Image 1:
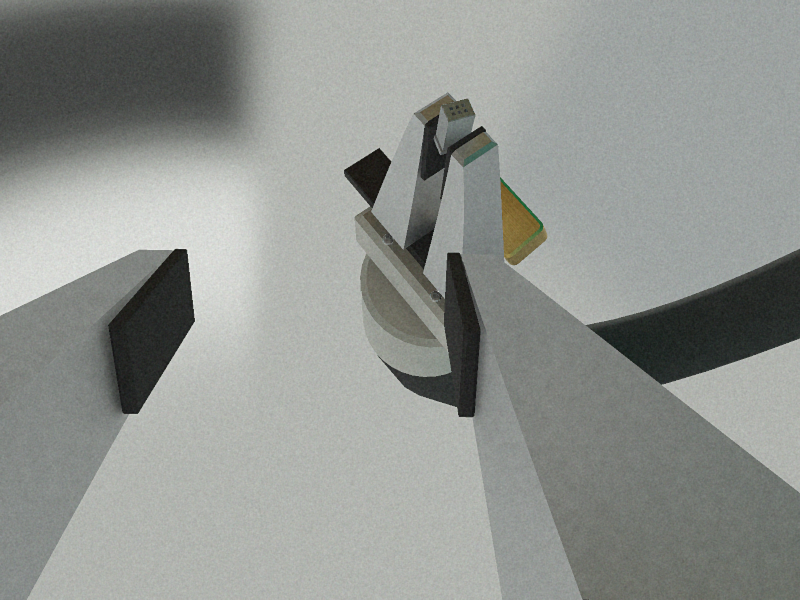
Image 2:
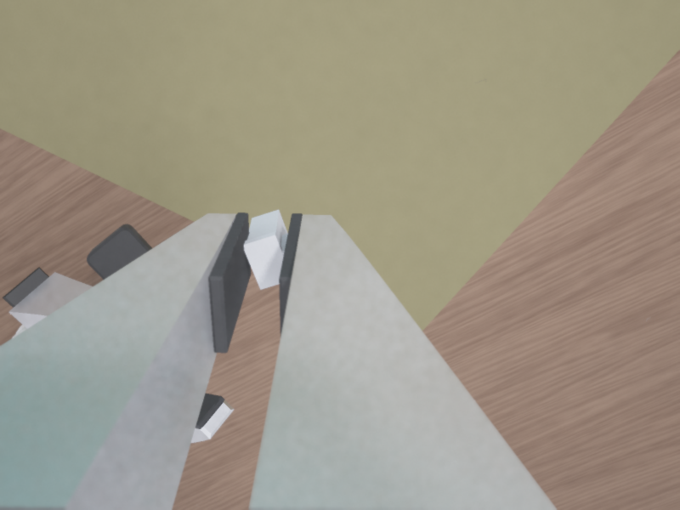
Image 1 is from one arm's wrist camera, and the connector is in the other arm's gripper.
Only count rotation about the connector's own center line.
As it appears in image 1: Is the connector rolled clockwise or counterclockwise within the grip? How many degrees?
Clockwise, 18°

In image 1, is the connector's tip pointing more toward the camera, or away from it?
Toward

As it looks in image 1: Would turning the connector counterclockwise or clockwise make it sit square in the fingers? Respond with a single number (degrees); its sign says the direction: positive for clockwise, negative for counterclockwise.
-18

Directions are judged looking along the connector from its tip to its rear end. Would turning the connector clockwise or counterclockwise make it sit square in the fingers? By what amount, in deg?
Counterclockwise, 18°
